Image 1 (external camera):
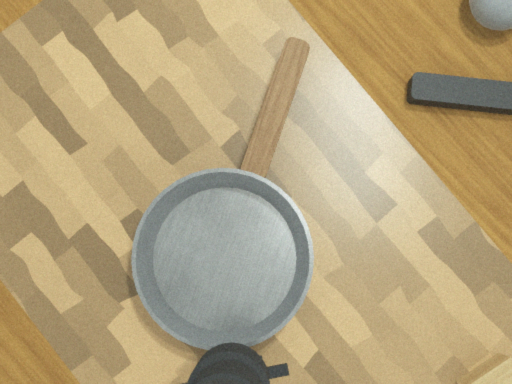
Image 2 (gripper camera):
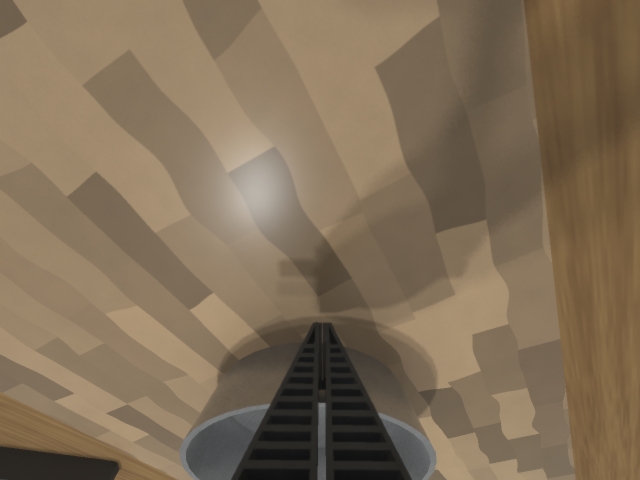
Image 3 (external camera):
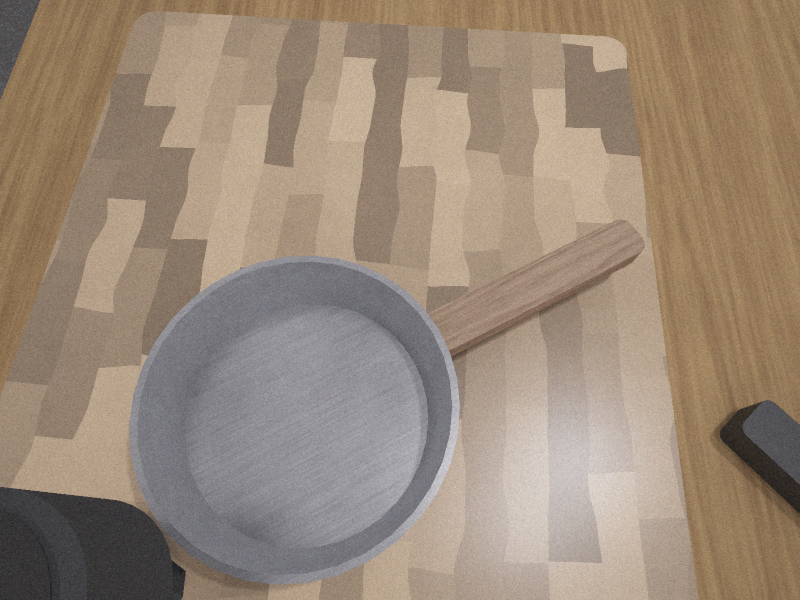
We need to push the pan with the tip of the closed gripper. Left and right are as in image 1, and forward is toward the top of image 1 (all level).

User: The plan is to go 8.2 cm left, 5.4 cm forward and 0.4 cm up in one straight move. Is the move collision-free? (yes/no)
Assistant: no
